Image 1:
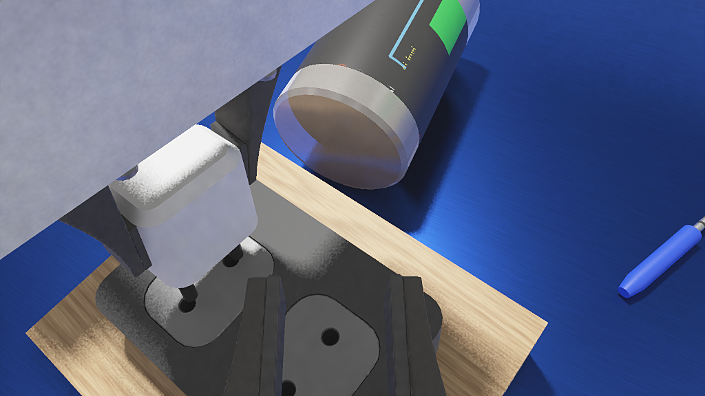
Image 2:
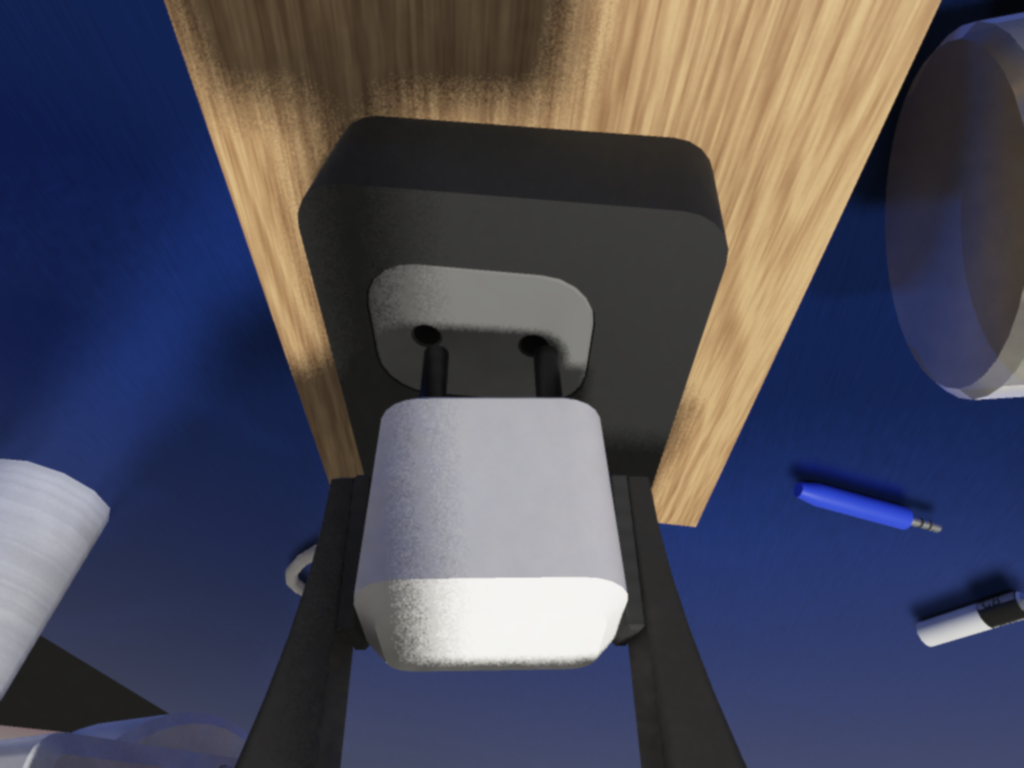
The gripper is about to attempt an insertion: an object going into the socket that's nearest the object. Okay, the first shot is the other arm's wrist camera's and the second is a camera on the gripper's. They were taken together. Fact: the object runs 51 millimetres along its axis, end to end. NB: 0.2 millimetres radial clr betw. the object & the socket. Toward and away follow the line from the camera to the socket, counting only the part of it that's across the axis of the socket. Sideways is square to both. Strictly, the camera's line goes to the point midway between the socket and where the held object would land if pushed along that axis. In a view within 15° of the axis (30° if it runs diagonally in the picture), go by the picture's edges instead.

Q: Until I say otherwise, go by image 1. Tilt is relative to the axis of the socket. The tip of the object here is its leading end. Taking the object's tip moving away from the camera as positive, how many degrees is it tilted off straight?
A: -3°
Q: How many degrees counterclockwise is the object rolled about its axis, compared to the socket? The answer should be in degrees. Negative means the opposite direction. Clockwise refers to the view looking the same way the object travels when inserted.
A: 0
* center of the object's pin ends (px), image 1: (214, 275)
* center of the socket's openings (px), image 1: (209, 281)
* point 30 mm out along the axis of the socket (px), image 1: (174, 235)
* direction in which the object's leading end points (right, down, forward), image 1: [0.02, 0.64, 0.77]
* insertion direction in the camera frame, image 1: [0.09, 0.54, 0.83]
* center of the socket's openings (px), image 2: (479, 341)
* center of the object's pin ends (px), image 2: (491, 352)
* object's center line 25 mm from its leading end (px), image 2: (491, 469)
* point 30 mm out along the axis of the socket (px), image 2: (449, 484)
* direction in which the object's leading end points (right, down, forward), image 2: [-0.02, -0.72, 0.69]
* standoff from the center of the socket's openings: 1.6 mm
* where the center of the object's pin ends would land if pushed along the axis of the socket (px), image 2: (492, 345)
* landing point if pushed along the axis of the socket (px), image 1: (216, 277)
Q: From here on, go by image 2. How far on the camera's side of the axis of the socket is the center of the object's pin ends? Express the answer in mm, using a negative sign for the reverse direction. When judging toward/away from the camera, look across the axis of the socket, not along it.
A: -0.4
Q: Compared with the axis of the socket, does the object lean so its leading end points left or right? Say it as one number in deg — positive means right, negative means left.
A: -7
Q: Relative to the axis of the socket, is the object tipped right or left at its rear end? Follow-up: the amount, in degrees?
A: 7° right
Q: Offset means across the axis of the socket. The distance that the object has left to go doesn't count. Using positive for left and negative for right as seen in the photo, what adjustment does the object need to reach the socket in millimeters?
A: +2.3 mm
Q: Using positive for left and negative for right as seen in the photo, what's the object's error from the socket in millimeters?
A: -2.3 mm
